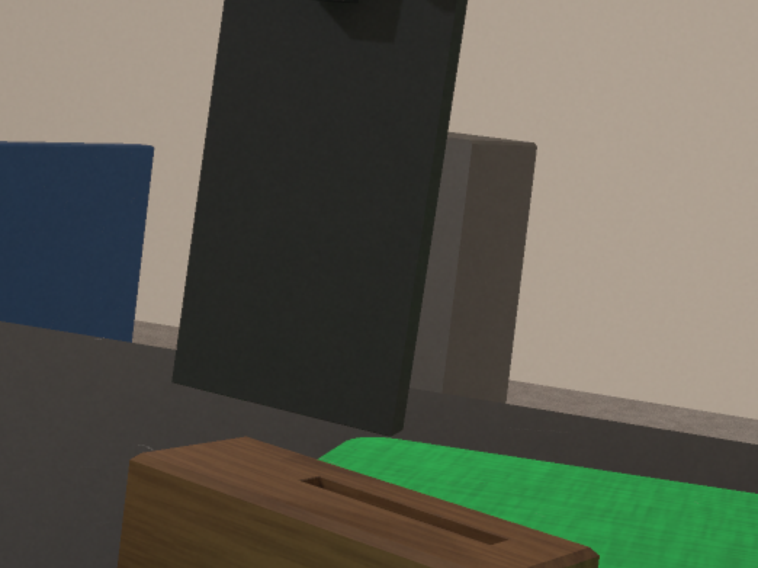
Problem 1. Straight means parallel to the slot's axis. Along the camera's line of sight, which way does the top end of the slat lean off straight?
Toward the camera
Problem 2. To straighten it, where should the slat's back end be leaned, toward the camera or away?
It should be leaned away from the camera.
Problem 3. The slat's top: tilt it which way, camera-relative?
Away from the camera.
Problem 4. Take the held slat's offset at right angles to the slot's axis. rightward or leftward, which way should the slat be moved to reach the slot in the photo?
rightward
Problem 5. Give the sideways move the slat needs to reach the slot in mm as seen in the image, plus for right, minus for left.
+24.7 mm
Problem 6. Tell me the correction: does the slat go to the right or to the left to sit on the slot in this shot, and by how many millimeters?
To the right, 24.7 millimeters
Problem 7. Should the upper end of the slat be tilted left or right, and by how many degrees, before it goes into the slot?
Left, 2 degrees
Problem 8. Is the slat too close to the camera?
No.
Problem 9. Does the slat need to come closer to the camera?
Yes.
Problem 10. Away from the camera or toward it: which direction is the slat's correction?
Toward the camera.
